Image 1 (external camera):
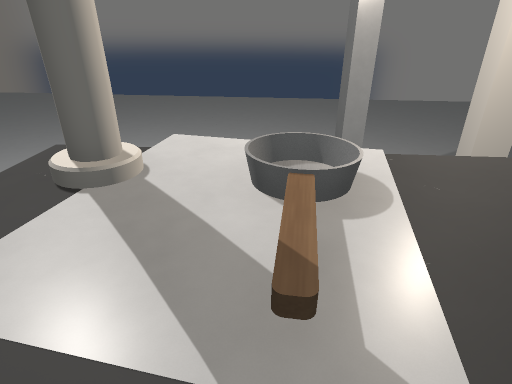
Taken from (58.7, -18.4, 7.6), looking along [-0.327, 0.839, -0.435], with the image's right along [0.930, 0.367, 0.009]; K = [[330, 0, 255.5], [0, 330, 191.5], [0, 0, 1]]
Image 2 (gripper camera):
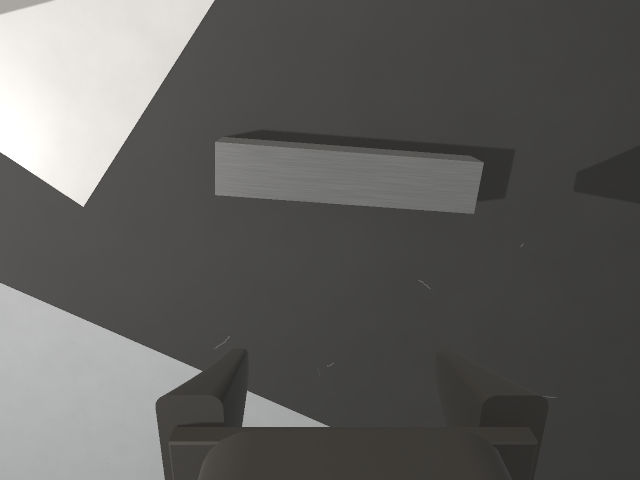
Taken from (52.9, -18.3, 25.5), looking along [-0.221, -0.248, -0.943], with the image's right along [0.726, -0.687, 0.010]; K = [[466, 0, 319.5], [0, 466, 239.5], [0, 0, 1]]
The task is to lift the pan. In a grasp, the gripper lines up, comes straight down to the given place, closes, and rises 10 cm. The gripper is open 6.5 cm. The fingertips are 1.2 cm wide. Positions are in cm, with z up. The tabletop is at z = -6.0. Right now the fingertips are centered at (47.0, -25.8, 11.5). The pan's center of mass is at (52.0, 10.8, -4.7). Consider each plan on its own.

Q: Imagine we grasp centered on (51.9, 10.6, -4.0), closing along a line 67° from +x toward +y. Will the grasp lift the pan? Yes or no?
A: No

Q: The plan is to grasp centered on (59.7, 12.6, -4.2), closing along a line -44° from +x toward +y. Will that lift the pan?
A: No
